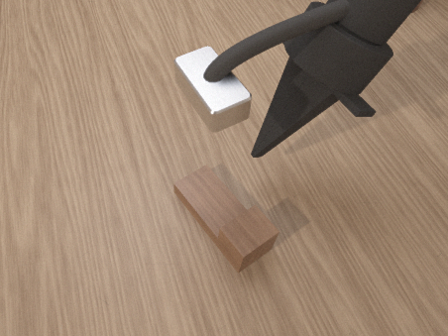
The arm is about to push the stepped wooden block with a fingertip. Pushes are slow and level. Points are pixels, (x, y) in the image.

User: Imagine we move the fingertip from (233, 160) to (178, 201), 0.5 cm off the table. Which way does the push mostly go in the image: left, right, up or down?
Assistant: left

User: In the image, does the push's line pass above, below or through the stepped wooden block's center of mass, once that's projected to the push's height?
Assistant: Above it

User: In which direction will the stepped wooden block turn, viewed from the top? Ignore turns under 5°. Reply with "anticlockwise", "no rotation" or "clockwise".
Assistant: anticlockwise
